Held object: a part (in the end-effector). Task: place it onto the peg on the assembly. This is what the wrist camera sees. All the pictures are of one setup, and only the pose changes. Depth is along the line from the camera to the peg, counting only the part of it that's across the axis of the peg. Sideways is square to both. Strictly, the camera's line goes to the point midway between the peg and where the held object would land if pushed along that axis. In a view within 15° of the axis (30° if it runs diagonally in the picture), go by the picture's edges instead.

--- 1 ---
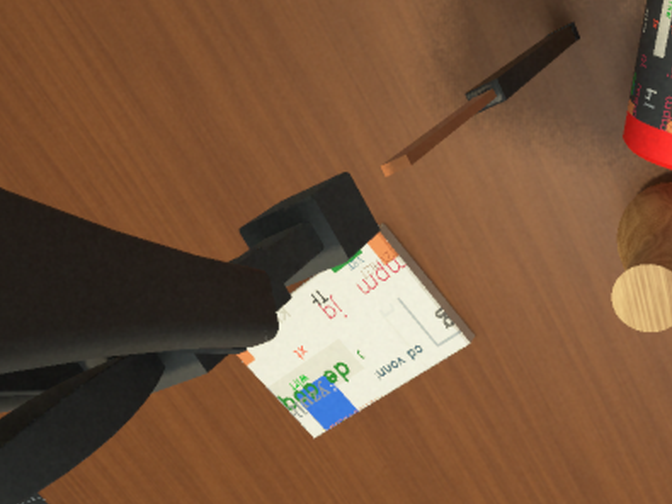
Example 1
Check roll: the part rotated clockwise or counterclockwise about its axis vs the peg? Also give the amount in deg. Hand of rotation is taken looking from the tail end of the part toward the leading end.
0.0 degrees

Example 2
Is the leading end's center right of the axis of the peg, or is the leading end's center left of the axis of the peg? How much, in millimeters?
0.0 mm
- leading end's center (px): x=329, y=216

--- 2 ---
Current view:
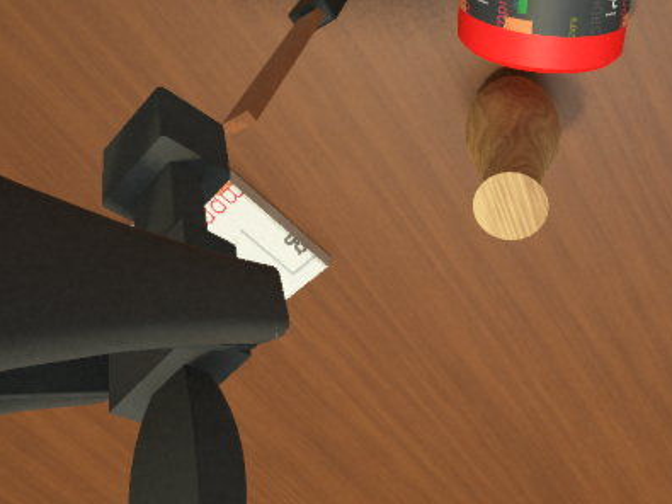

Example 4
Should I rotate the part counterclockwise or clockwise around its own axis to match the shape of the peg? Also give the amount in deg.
clockwise, 13.5 degrees

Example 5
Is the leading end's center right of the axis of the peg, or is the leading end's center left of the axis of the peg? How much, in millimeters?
left, 3.6 mm
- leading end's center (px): x=164, y=139

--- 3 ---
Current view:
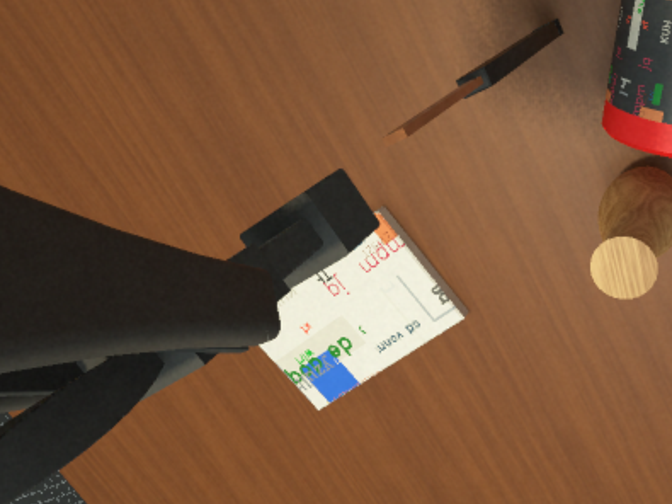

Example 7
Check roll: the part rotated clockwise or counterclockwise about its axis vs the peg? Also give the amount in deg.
counterclockwise, 6.8 degrees

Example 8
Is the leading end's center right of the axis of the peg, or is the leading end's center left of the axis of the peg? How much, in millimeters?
right, 11.8 mm
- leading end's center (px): x=330, y=216

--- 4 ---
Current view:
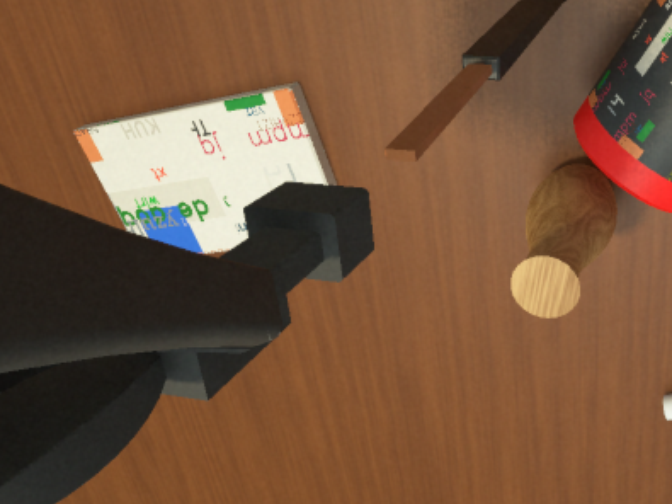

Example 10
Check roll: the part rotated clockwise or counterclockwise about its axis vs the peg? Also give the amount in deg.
counterclockwise, 0.1 degrees

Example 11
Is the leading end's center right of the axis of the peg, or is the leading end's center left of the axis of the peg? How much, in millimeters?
left, 1.9 mm
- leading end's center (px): x=330, y=216

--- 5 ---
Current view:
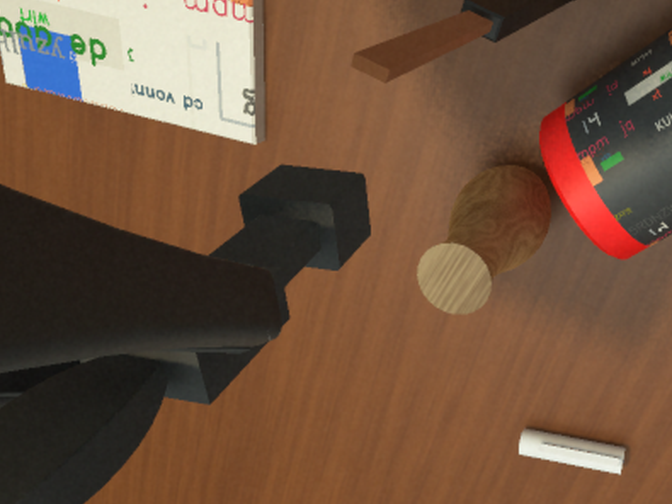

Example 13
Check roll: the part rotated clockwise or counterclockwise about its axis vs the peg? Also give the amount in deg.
counterclockwise, 20.0 degrees

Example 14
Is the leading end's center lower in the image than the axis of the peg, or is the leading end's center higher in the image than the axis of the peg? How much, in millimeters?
lower, 14.0 mm
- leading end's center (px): x=326, y=200

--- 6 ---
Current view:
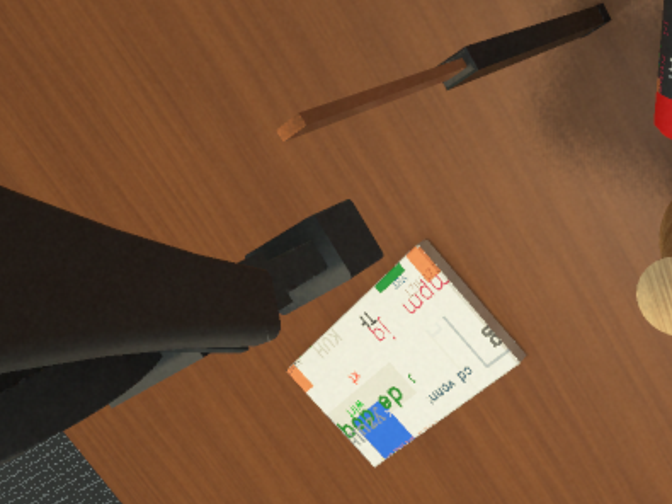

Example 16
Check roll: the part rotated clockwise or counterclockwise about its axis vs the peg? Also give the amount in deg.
clockwise, 0.1 degrees

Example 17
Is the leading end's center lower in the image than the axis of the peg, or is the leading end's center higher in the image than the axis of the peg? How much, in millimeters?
lower, 20.1 mm
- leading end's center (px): x=334, y=246

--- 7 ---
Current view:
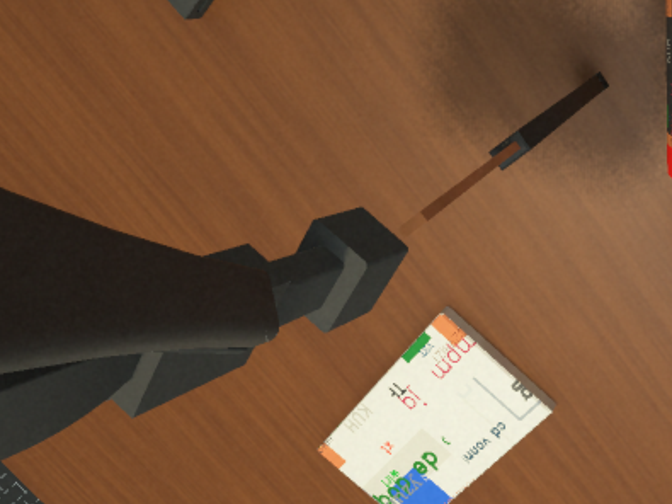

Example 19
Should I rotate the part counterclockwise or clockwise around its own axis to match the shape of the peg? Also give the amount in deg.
clockwise, 18.9 degrees

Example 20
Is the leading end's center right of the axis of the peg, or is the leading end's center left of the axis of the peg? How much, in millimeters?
0.0 mm
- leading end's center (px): x=365, y=260

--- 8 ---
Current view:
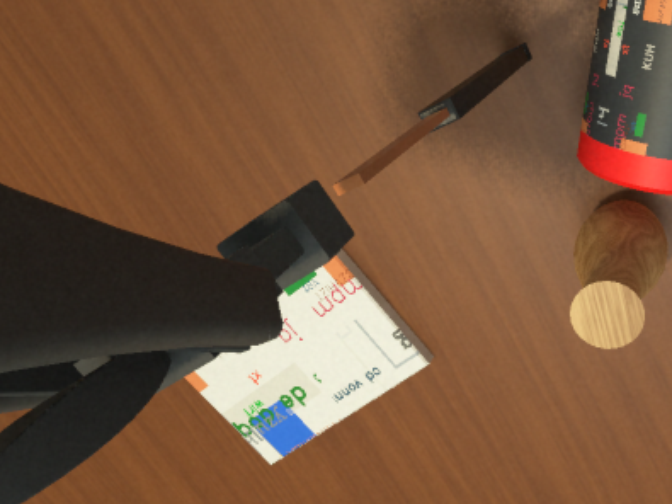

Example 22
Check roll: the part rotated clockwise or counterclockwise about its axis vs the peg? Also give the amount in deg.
counterclockwise, 6.5 degrees

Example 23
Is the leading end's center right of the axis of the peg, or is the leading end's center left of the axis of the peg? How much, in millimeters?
right, 1.1 mm
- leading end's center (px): x=303, y=228
